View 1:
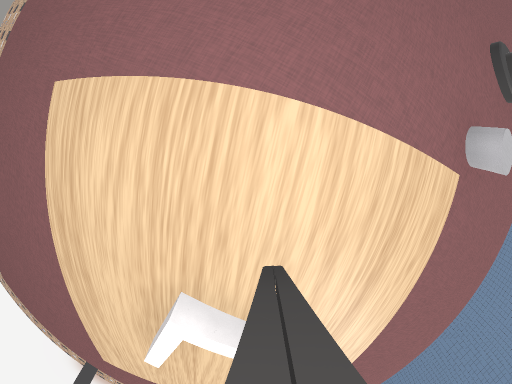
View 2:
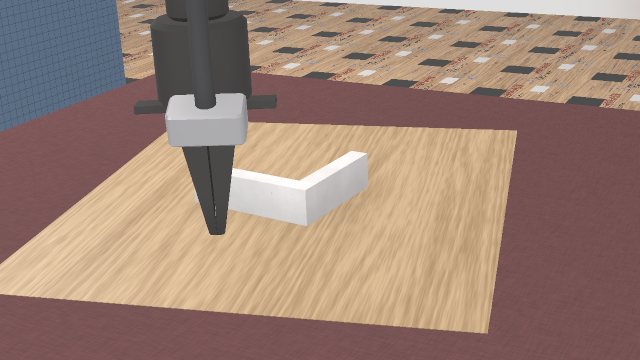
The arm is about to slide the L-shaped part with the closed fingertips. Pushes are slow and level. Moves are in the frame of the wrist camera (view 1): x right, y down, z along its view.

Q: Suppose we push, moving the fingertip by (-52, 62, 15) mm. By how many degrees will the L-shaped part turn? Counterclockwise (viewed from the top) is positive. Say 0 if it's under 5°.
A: 14

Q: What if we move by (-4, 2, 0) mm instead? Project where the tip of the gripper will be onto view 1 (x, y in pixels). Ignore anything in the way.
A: (265, 271)

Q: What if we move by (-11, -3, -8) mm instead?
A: (254, 268)
